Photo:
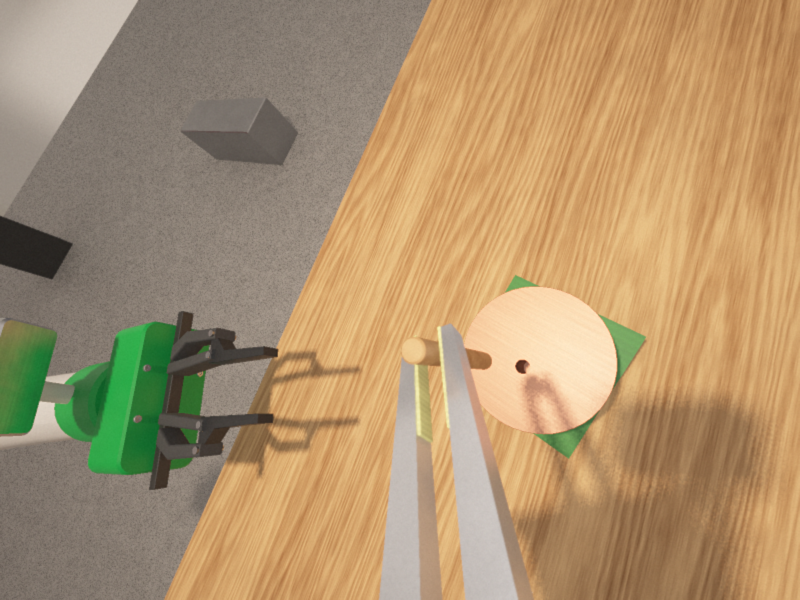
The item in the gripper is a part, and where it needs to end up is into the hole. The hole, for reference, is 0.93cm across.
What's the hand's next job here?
It's lined up and straight, so push it straight in.
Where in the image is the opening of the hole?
(522, 366)
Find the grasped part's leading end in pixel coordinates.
(483, 361)
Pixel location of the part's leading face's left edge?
(476, 361)
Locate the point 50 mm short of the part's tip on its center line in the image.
(437, 354)
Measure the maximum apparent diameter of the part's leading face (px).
15 px
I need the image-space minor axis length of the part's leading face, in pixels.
14 px
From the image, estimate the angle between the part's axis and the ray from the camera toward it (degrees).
16°
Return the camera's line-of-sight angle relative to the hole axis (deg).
10°
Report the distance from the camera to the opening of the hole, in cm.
24.4 cm
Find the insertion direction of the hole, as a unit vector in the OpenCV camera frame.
[0.48, 0.19, 0.86]
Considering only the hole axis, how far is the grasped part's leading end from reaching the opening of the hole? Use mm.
Hard to tell when looking along the axis: roughly 78 to 104 mm. A side view would settle it.
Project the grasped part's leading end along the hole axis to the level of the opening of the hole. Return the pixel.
(522, 366)
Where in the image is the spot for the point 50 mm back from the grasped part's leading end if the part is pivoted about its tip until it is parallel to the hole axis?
(437, 354)
